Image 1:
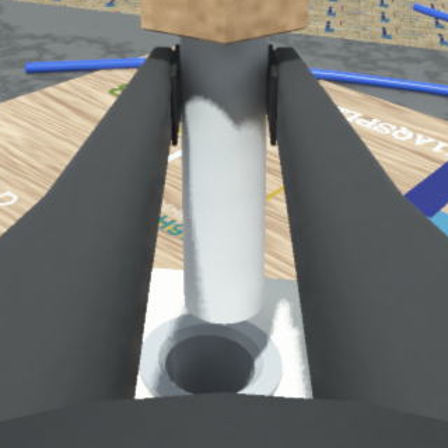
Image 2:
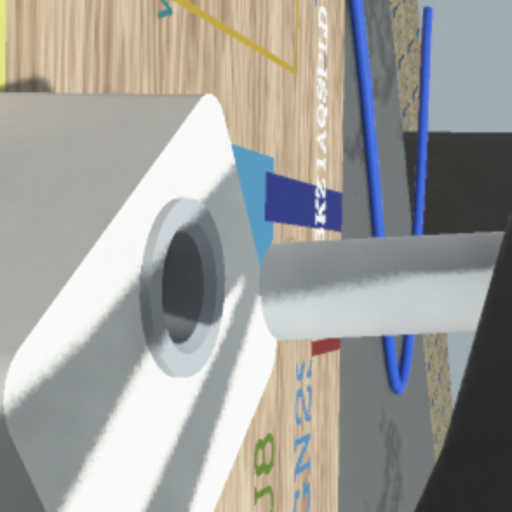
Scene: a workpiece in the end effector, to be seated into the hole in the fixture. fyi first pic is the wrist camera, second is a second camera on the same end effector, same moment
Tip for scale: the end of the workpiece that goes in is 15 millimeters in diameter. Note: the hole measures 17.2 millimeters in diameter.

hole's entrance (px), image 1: (210, 358)
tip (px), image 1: (223, 297)
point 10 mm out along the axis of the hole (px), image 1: (214, 313)
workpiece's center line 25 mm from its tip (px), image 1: (223, 177)
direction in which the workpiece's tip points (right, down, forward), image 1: [0.00, 0.96, 0.29]
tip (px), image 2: (278, 291)
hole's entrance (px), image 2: (190, 287)
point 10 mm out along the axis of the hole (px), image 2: (256, 288)
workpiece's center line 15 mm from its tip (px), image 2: (374, 286)
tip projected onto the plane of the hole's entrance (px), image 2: (196, 290)
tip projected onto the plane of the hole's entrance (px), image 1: (219, 354)
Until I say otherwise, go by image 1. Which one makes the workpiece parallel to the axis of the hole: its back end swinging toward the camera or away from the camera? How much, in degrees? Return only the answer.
0 degrees
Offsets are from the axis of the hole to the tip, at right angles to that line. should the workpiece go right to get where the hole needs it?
no
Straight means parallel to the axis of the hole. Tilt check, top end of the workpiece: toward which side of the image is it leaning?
Left
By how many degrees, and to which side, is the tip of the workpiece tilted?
4° to the right
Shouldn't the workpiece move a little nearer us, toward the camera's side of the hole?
Yes
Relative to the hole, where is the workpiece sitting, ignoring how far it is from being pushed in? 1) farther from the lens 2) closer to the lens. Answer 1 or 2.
1
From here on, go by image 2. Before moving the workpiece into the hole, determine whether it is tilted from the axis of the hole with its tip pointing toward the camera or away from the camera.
away
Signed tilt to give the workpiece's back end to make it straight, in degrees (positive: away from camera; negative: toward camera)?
+2°
